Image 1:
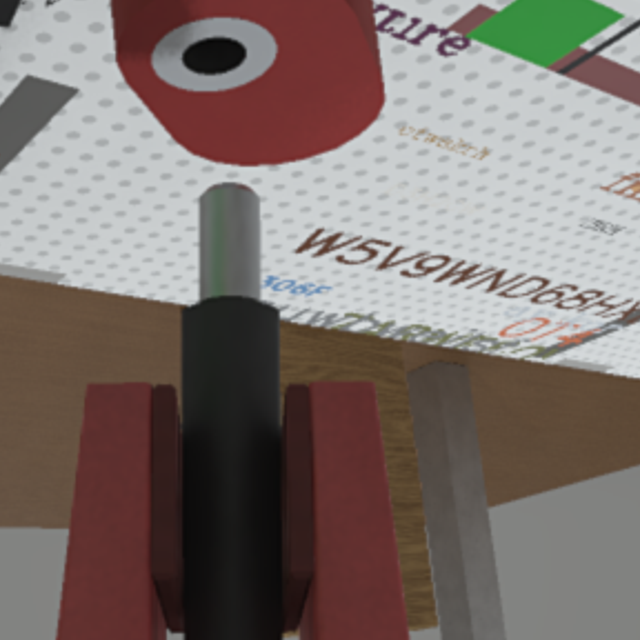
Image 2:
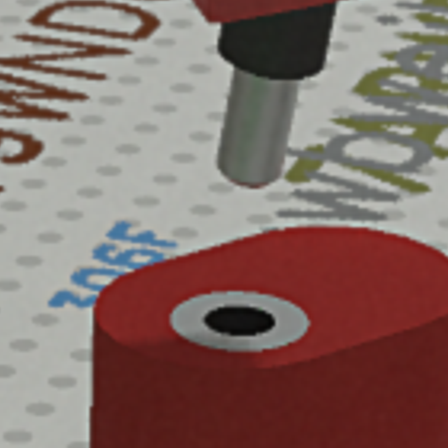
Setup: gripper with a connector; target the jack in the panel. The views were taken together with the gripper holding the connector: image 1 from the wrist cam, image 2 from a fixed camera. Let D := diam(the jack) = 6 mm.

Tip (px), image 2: [246, 177]
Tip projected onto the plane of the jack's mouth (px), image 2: [241, 321]
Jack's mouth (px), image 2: [239, 321]
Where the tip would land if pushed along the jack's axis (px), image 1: [214, 57]
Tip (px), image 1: [229, 190]
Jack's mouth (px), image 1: [214, 56]

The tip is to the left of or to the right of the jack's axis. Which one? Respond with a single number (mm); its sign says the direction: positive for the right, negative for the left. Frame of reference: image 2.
0.2
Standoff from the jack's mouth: 12.9 mm
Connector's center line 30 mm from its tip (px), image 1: [232, 527]
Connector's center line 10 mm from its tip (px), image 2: [268, 66]

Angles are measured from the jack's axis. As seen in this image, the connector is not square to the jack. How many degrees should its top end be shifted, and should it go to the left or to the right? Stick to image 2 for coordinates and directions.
8 degrees, to the left

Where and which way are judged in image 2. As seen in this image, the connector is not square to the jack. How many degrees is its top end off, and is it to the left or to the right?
8 degrees, to the right
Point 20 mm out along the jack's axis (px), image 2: [248, 95]

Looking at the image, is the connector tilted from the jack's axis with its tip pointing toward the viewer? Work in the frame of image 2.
No

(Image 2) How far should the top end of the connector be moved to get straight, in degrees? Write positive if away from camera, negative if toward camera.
+3°

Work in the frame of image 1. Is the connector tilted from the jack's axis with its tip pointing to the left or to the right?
Right

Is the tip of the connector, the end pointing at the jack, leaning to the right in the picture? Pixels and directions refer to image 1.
Yes
